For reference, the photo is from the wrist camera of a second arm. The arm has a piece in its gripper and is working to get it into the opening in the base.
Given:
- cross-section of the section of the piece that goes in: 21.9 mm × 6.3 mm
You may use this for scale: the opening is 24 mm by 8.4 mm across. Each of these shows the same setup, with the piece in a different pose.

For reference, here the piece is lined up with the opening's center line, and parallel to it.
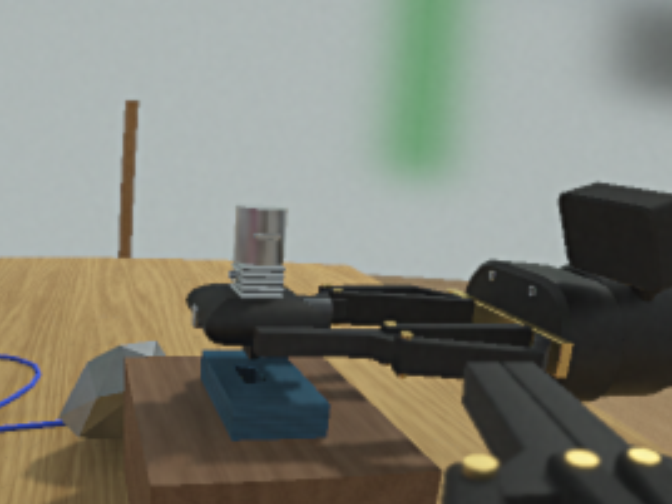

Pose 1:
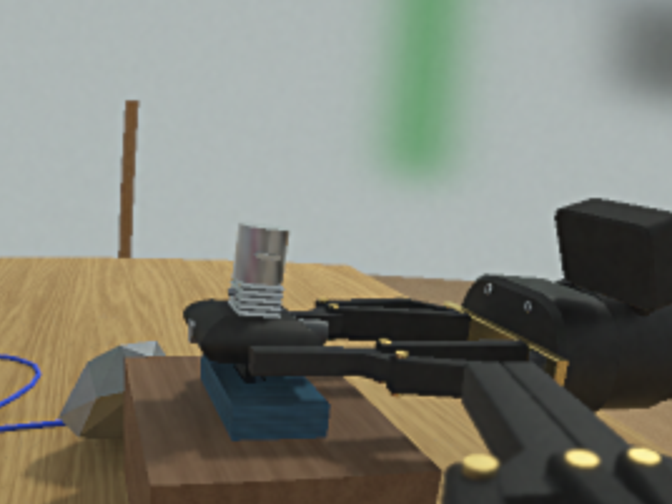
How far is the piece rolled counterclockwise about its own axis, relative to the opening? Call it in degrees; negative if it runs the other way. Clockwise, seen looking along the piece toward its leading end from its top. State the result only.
0
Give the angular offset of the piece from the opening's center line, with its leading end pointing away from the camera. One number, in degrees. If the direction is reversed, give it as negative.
-1
